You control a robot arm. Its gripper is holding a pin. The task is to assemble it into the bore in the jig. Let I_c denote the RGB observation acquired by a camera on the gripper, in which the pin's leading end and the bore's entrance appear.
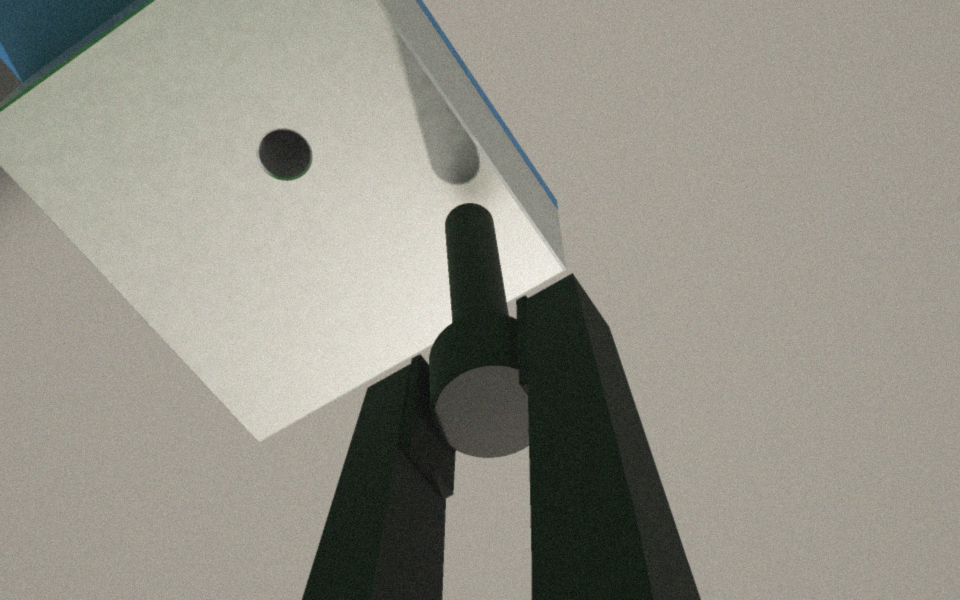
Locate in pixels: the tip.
x=469, y=225
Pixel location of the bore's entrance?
x=284, y=154
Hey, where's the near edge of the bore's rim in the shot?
x=287, y=130
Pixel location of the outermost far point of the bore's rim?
x=280, y=178
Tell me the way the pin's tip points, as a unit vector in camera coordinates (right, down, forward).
[-0.06, -0.51, 0.86]
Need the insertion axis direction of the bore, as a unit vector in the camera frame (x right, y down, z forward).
[0.00, -0.49, 0.87]
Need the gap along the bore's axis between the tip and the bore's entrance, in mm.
7.1 mm
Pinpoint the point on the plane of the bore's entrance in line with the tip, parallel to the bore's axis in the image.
x=469, y=207
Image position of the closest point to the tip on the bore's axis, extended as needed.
x=277, y=170
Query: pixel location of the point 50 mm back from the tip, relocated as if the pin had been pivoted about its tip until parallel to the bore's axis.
x=466, y=390
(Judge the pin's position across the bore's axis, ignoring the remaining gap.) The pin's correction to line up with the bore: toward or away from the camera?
Toward
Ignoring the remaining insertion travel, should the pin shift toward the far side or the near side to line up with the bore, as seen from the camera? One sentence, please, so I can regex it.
It should shift toward the near side.
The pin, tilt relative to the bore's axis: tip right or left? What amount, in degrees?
Left, 4 deg
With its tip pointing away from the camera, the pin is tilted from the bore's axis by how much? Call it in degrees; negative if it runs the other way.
-1
